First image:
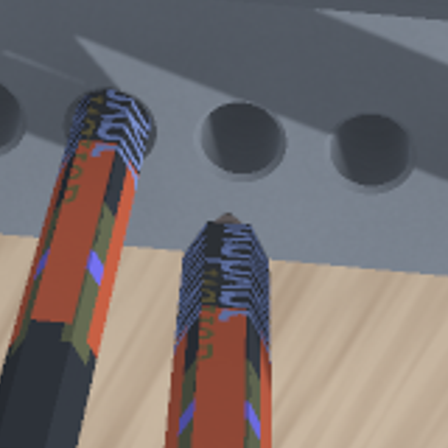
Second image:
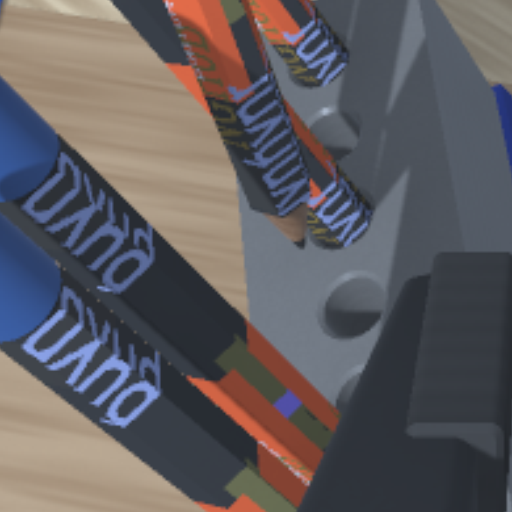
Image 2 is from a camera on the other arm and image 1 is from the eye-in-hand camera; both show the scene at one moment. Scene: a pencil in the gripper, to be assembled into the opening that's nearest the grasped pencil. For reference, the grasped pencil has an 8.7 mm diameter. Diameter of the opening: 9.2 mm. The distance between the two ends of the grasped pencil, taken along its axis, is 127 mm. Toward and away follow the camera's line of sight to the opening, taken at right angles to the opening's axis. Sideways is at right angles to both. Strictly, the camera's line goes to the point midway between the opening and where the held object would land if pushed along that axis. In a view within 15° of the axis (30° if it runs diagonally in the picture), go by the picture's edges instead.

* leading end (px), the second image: [301, 246]
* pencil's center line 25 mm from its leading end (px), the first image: [224, 293]
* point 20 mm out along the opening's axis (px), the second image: [290, 235]
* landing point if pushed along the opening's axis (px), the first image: [239, 139]
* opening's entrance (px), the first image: [240, 141]
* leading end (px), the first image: [227, 216]
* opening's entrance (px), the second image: [352, 304]
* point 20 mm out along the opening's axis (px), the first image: [225, 233]
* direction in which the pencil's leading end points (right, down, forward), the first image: [0.00, -0.38, 0.93]
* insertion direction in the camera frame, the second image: [0.30, 0.57, 0.77]
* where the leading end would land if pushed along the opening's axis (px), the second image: [353, 304]
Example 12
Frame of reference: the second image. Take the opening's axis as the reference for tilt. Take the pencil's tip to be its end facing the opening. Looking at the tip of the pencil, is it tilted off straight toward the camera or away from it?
Away
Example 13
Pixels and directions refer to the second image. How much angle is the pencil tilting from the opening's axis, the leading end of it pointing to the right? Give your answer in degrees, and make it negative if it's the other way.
-11
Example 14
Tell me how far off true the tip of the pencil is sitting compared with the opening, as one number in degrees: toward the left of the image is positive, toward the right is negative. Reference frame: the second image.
11°
